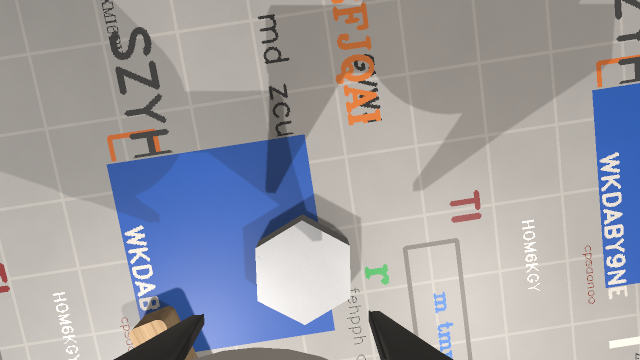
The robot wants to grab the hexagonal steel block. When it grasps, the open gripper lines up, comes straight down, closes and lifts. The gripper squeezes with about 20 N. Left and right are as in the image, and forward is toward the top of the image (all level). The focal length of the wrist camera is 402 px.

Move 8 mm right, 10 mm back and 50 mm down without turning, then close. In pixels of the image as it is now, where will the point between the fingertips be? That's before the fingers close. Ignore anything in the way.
(307, 290)

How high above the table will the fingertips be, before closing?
6 mm

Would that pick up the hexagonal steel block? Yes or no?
Yes

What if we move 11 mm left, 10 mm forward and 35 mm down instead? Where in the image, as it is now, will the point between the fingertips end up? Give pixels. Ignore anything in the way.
(267, 263)

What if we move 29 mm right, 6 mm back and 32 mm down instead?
(352, 298)
